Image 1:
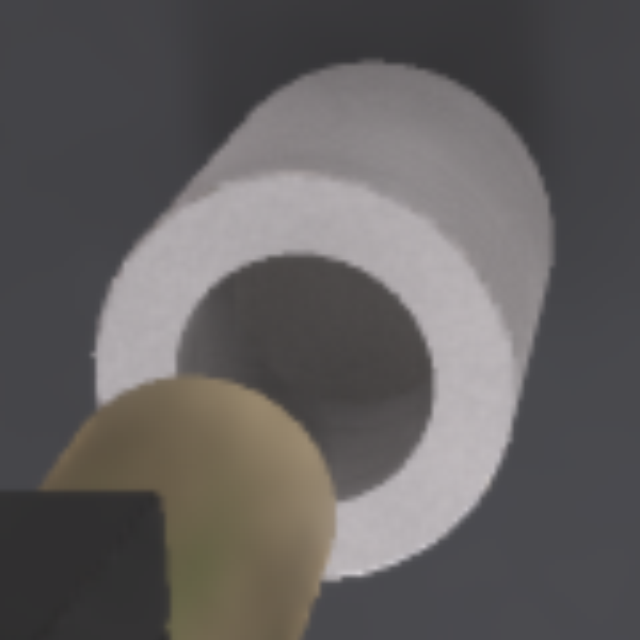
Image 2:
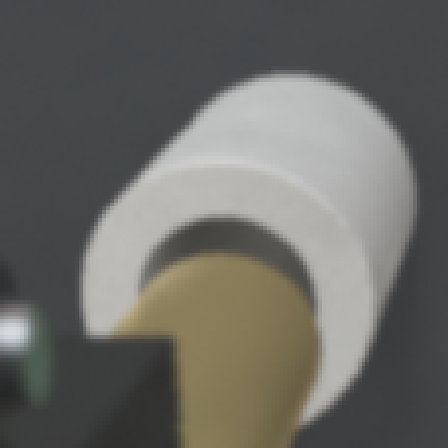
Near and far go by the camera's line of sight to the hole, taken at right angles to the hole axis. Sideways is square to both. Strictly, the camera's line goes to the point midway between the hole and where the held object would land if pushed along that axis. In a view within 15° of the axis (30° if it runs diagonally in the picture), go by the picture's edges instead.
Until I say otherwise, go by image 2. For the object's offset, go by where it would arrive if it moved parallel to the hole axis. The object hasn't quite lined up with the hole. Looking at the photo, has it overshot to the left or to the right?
It has overshot to the right.
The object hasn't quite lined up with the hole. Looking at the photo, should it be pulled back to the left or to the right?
It should be pulled back to the left.
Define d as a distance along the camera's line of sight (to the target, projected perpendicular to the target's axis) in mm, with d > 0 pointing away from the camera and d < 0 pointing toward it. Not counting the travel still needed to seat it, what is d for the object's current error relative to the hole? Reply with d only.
-5
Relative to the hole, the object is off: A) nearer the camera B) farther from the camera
A
